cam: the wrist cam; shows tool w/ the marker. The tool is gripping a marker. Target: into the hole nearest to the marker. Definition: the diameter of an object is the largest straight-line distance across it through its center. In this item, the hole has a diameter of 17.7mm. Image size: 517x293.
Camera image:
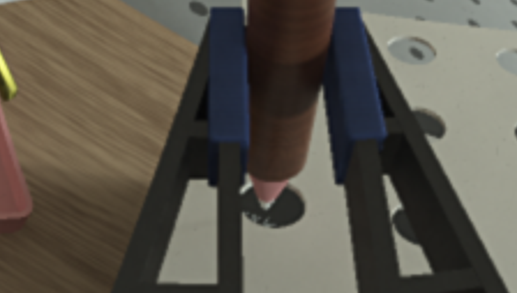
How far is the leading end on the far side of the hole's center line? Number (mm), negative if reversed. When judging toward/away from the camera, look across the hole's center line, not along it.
-4.0
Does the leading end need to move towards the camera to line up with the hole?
no
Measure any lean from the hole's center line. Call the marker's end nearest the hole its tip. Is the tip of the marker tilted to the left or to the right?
The tip is tilted to the right.
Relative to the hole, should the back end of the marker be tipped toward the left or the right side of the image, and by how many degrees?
Toward the right side, 2 degrees
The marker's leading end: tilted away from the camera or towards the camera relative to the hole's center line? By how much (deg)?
12° away
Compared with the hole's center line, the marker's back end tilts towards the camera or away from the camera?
towards
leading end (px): (265, 206)
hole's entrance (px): (272, 202)
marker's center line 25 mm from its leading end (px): (272, 152)
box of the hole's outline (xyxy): [238, 178, 306, 227]
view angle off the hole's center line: 42°
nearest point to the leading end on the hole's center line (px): (273, 196)
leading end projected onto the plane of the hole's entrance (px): (263, 212)
